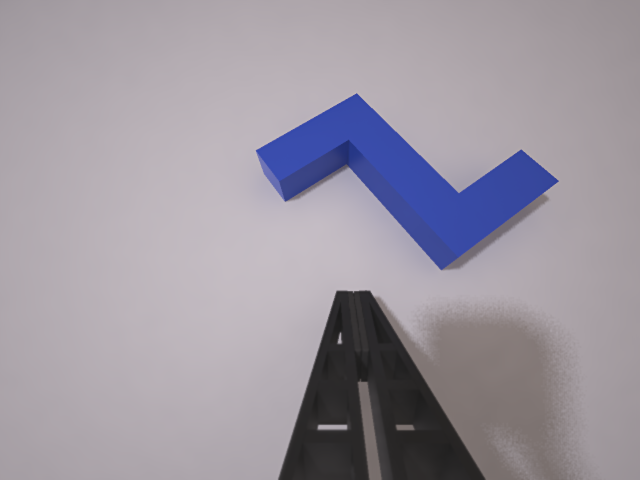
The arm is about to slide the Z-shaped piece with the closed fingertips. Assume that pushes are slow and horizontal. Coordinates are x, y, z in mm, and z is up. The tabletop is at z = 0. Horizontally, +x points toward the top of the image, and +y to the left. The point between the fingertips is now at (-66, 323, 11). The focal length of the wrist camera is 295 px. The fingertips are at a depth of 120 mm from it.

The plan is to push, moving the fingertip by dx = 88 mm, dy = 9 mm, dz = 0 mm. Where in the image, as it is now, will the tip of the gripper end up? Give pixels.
(329, 133)

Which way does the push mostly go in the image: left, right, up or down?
up

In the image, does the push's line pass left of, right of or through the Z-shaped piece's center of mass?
Left of it

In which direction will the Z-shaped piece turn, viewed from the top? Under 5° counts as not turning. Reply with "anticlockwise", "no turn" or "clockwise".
clockwise
